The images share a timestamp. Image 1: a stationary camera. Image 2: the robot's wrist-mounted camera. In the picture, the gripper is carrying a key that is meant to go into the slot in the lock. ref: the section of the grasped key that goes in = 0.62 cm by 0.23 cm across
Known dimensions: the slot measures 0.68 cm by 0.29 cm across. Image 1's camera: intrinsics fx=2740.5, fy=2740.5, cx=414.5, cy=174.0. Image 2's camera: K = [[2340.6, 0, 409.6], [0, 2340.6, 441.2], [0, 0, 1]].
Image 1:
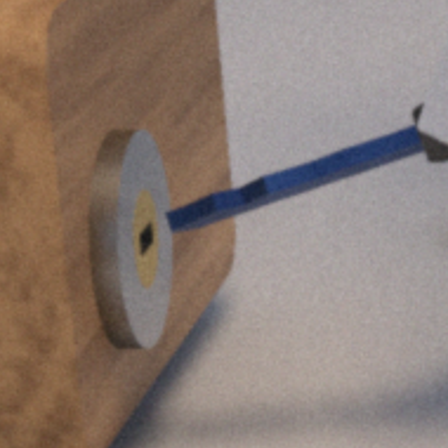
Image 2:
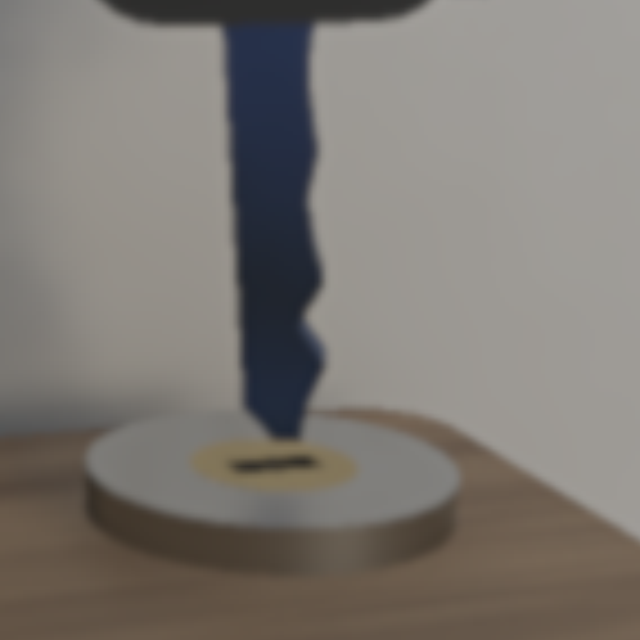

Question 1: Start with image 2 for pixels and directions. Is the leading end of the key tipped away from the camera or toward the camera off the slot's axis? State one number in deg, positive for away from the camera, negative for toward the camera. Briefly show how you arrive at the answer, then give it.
If it were straight, the key would be seen about 73° from end-on
It's seen about 55° from end-on
Its back end leans 73 - 55 = 18° toward the camera, so its leading end points away from the camera
Answer: 18
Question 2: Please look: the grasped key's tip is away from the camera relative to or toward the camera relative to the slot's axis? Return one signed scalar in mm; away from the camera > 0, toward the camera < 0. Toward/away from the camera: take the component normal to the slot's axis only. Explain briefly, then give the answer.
Image 2: leading end at (287, 431), slot at (274, 464)
Image 1: leading end at (168, 223), slot at (146, 238)
Let g be the gap along the axis, d the offset away from image 2's camera, and s the offset to the right in image 2
s ≈ 0.8 mm
In image 2 it looks 2.4 mm out along the axis: 0.95 g + 0.31 d = 2.4
In image 1 it looks -1.8 mm across the axis (down is positive): 0.98 d - 0.17 s = -1.8
Solving: g = 3.1 mm, d = -1.7 mm
Answer: -1.7
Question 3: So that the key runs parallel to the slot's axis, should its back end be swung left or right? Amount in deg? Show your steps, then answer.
Leading end at (287, 431)
30 mm back along its center line: (272, 47)
If it were straight, that would be at (311, 7)
The difference has a component of 36.7 px left
At about 15.29 px/mm, that's 36.7 / 15.29 = 2.4 mm
Its back end leans asin(2.4 / 30) = 5° that way, so its leading end points right
Answer: Right, 5°
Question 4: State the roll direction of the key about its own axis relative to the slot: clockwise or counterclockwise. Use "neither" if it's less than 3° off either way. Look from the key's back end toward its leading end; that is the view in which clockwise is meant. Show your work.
Across its leading end, its midline runs from (274, 432) to (300, 431)
Matched to the slot, that would run from (275, 435) to (299, 428)
So it's rolled about 25° clockwise
Answer: Clockwise
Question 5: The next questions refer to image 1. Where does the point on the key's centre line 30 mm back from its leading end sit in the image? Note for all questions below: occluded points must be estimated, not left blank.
(401, 144)
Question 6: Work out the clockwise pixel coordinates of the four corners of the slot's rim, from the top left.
(151, 219), (153, 242), (140, 258), (138, 234)
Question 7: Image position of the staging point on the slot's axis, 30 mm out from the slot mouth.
(387, 231)
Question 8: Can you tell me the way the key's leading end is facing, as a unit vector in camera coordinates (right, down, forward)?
[-0.95, 0.32, 0.01]
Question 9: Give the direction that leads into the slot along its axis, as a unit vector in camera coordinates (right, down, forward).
[-0.99, 0.03, 0.15]
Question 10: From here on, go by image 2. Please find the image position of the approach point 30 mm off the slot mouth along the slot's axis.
(297, 48)
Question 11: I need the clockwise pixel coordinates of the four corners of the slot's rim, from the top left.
(222, 462), (307, 454), (325, 466), (239, 474)
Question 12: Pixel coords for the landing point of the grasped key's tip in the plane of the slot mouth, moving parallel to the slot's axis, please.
(285, 472)
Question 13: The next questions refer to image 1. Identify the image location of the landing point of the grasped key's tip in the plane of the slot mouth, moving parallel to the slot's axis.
(144, 223)
